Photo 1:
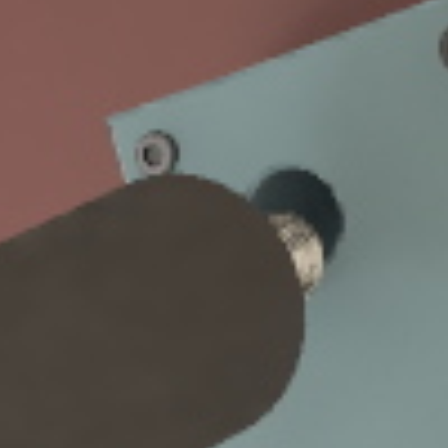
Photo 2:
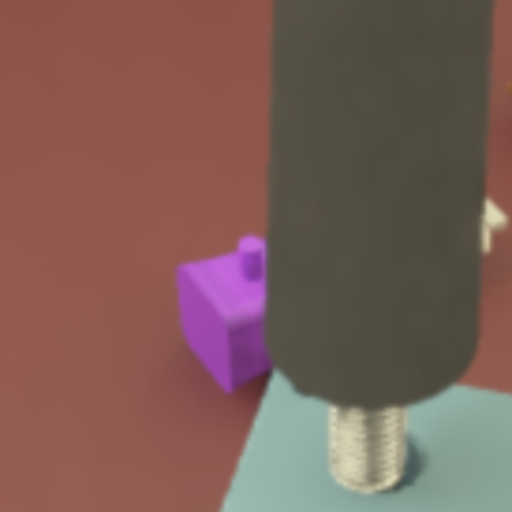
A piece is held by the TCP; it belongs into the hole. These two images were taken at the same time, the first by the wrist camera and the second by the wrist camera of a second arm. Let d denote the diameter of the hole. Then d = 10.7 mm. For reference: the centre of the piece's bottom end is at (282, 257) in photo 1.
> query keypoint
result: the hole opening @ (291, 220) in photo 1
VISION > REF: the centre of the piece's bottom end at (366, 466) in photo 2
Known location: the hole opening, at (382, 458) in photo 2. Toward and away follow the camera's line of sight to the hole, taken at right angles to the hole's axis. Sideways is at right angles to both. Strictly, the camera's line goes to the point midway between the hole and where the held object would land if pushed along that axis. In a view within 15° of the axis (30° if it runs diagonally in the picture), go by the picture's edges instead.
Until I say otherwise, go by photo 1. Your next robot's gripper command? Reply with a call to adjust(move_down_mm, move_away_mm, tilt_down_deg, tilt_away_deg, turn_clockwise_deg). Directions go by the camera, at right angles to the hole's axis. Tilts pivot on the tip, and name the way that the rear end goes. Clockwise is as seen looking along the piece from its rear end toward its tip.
adjust(-3.0, -1.9, 0, 0, 0)
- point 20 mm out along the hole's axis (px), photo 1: (204, 262)
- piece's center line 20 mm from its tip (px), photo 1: (195, 302)
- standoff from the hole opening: 1 mm
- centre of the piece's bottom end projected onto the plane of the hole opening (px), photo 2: (366, 474)
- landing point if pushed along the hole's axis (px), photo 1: (288, 253)
